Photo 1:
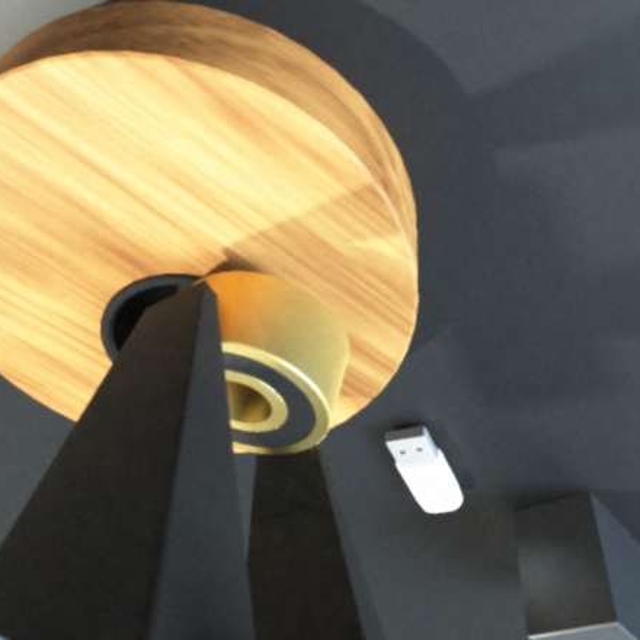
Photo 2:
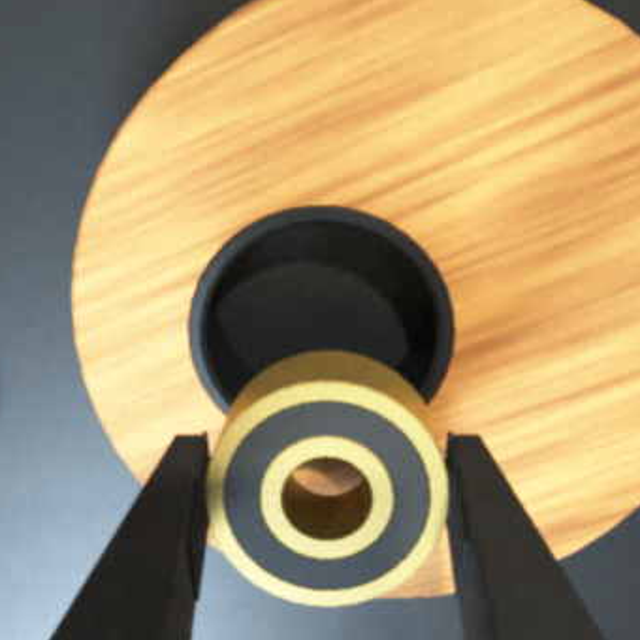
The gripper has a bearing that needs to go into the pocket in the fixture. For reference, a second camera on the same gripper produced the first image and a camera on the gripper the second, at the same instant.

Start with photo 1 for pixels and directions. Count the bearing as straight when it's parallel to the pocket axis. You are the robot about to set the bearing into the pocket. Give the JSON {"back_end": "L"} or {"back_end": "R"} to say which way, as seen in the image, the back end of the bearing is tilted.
{"back_end": "L"}
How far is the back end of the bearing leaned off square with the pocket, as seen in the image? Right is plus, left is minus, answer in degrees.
-7°
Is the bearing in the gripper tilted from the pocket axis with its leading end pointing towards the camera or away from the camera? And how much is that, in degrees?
7° towards
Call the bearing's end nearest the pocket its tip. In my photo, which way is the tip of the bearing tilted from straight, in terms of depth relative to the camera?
Toward the camera
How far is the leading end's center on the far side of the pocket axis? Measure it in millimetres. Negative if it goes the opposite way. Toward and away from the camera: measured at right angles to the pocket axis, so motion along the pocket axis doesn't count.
-15
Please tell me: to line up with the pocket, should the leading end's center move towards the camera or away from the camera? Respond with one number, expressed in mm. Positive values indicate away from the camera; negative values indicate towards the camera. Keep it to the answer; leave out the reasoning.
15
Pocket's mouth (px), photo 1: (192, 350)
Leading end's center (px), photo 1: (262, 335)
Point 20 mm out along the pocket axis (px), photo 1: (173, 414)
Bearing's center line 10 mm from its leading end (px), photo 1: (249, 370)
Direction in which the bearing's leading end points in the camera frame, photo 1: [0.30, -0.76, 0.58]
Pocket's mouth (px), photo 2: (321, 340)
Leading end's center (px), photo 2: (328, 457)
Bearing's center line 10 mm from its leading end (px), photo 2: (327, 478)
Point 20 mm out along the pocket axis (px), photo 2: (320, 392)
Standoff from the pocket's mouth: 4 mm
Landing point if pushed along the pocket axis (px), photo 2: (328, 446)
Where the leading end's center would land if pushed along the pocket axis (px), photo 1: (264, 323)
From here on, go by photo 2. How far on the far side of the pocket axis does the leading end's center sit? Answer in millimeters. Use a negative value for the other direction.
21
